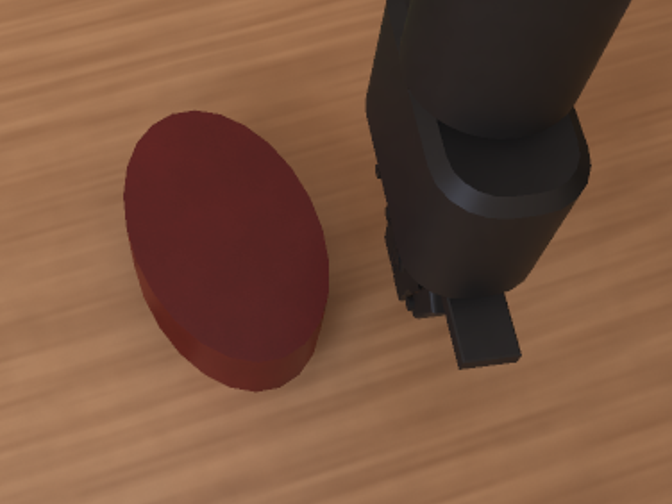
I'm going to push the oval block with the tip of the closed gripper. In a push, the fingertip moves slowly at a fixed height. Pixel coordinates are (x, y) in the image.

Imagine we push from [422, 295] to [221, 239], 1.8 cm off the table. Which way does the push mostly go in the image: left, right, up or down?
left

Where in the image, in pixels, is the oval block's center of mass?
[224, 248]

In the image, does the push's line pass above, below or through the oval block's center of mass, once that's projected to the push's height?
Through it

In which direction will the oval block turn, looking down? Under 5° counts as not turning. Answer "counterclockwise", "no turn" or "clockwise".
no turn
